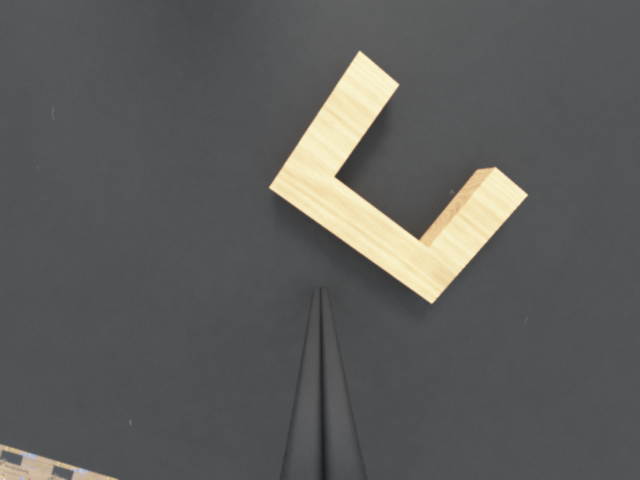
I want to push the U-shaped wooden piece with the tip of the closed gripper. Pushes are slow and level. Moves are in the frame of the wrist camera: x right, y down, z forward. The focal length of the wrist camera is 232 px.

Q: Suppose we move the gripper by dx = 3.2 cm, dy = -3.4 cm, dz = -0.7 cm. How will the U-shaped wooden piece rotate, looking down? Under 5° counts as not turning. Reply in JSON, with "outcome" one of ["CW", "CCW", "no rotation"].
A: {"outcome": "CCW"}
